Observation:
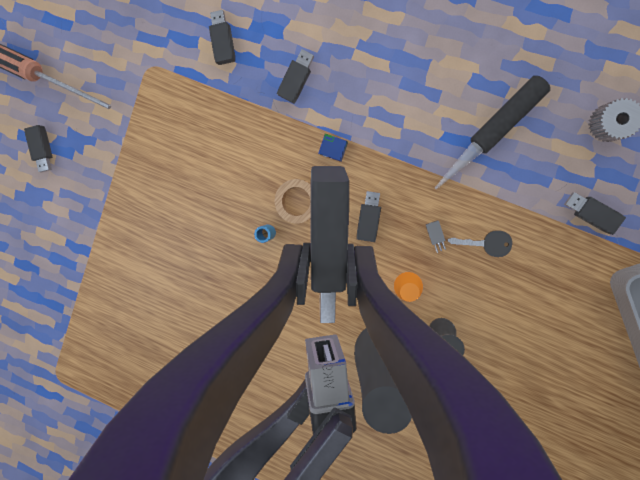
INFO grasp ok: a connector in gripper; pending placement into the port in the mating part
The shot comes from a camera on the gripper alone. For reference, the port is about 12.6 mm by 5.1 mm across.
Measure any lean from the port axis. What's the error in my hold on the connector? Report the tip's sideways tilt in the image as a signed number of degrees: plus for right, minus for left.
-6°
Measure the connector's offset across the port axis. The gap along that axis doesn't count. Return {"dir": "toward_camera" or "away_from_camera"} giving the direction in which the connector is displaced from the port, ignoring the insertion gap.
{"dir": "away_from_camera"}
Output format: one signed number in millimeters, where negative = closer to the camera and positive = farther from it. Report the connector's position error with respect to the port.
1.2
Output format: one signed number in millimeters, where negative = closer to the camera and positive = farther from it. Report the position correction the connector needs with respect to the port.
-1.2
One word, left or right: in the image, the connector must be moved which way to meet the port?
left
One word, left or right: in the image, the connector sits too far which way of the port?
right
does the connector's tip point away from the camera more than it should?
yes
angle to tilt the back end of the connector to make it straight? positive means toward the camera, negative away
-7°
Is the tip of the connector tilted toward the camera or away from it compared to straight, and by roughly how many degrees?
Away from the camera, 7°
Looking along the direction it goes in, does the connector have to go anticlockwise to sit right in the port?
Yes
